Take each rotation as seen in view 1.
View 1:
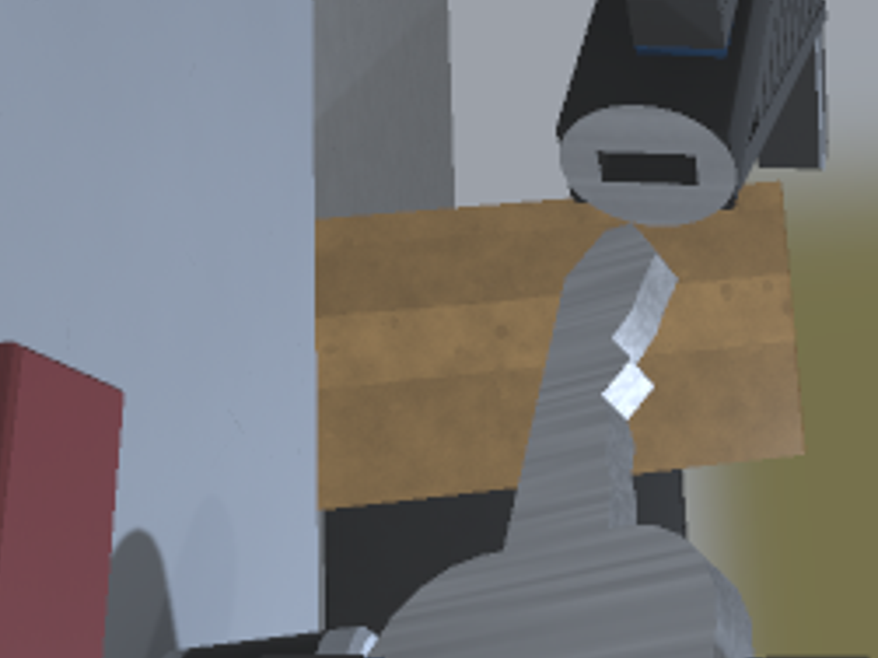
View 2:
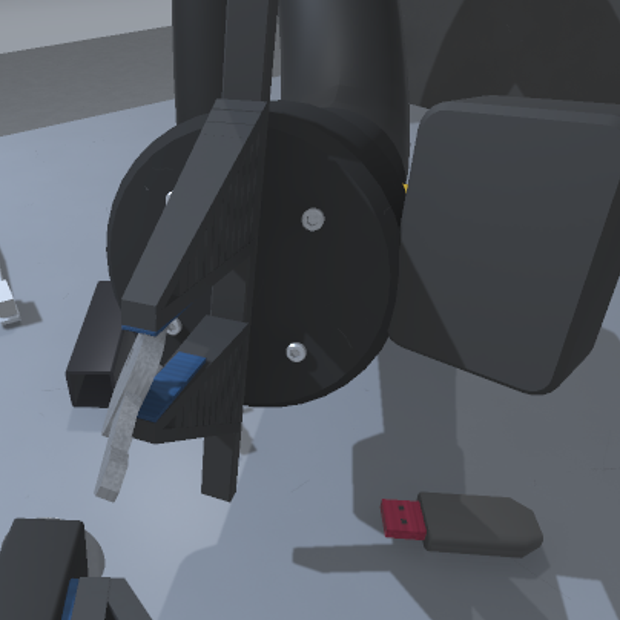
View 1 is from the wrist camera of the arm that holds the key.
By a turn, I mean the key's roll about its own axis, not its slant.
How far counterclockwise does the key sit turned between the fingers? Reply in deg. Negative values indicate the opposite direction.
+22
